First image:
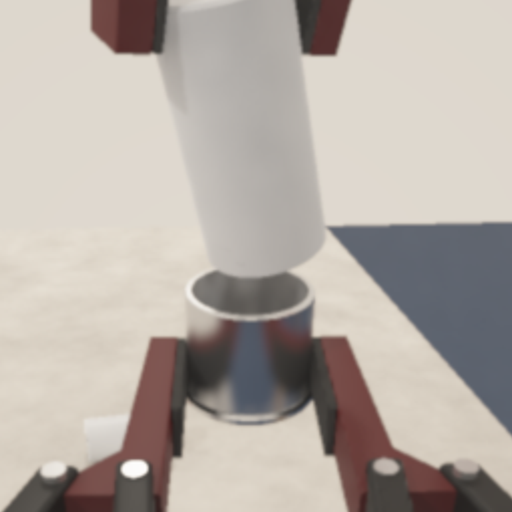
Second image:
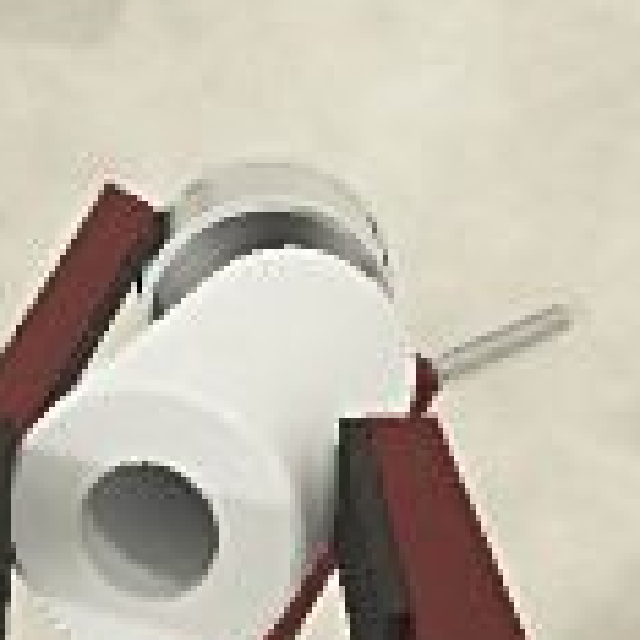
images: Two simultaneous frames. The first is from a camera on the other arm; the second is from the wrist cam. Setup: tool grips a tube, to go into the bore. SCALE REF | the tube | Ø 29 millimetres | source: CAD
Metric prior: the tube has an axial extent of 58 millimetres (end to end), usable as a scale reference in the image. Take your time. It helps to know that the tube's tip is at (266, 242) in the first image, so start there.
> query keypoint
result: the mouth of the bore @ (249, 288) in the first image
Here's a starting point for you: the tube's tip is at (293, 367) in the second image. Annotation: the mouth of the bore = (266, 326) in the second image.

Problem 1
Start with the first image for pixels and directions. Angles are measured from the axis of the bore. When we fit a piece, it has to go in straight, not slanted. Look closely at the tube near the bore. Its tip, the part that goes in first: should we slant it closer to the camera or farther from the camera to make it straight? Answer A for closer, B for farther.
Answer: A
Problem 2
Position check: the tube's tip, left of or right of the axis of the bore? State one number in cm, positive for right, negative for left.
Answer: 0.37
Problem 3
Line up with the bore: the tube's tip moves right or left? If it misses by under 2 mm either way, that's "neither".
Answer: Left
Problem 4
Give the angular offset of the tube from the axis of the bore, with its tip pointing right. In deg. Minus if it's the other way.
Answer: 11
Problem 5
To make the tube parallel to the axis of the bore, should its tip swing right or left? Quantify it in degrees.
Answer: Left, 11°
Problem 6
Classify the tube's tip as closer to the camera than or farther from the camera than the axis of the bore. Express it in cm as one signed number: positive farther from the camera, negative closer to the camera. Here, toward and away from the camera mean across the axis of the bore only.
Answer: -0.02
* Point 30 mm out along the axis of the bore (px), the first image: (251, 168)
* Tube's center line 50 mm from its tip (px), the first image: (223, 26)
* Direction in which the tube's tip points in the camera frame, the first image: [0.20, 0.77, 0.60]
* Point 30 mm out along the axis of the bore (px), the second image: (269, 386)
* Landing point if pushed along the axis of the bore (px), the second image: (291, 343)
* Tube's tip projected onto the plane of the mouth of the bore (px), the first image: (264, 289)
